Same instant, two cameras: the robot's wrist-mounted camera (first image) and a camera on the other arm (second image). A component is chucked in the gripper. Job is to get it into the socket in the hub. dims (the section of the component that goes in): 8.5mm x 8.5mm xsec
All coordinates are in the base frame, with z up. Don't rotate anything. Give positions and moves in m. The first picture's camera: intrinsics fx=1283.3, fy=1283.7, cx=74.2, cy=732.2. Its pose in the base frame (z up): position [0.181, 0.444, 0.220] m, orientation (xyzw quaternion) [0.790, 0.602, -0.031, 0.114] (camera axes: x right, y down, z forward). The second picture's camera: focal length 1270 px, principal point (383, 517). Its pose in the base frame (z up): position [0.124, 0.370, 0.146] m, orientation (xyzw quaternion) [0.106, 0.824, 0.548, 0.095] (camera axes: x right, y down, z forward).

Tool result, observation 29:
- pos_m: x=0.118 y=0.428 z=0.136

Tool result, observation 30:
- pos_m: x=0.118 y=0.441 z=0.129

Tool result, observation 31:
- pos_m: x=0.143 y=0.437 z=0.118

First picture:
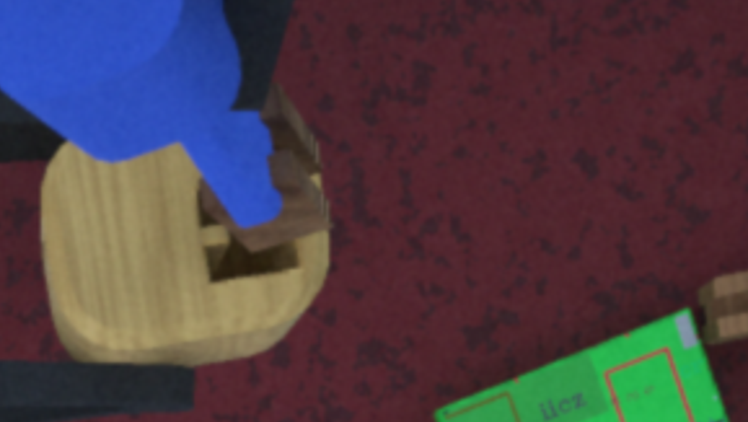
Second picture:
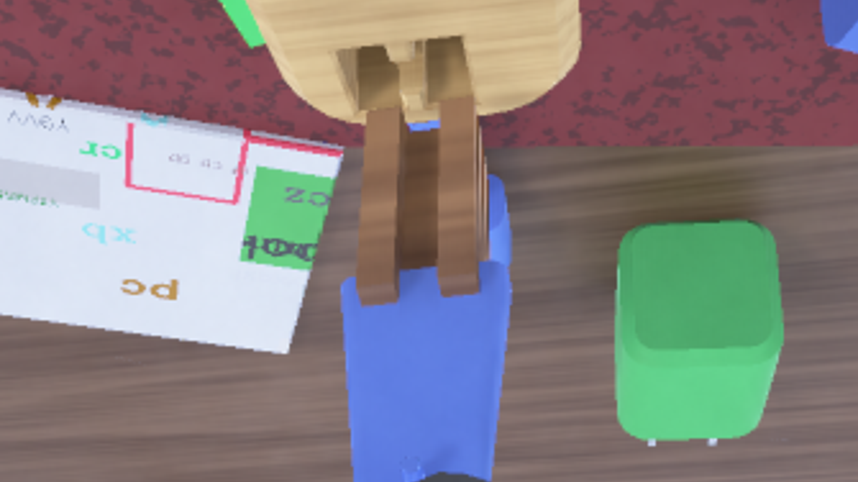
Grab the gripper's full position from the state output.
x=0.143 y=0.437 z=0.118
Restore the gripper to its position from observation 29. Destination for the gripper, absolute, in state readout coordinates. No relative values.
x=0.118 y=0.428 z=0.136
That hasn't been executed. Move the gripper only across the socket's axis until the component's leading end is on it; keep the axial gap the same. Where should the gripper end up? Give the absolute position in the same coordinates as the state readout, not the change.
x=0.144 y=0.434 z=0.119
